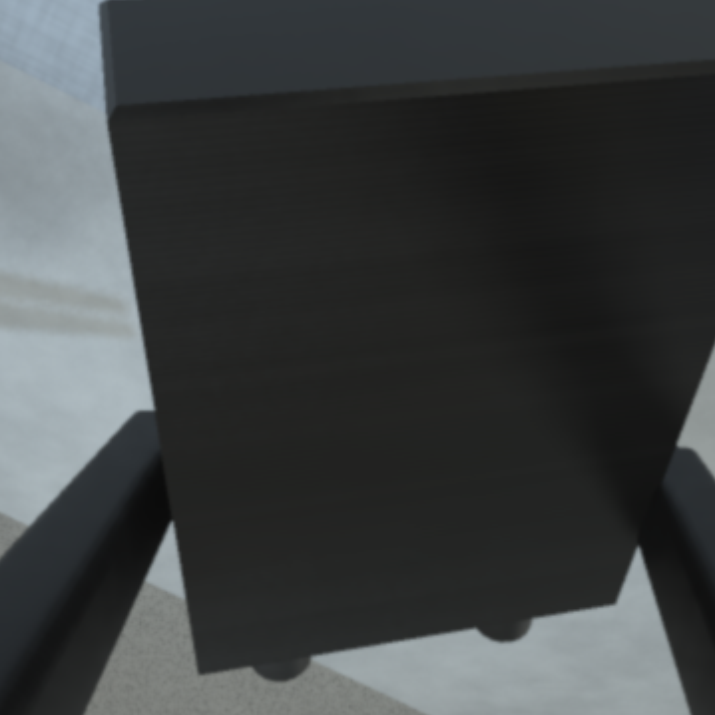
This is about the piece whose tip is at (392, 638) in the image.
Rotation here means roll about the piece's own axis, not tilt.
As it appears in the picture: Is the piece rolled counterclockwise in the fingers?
yes
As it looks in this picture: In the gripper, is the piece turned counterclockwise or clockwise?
counterclockwise
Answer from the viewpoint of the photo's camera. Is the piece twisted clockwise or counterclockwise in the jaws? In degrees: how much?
counterclockwise, 16.5°
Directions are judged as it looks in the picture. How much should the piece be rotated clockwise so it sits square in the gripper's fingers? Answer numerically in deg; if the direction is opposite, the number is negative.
16.5
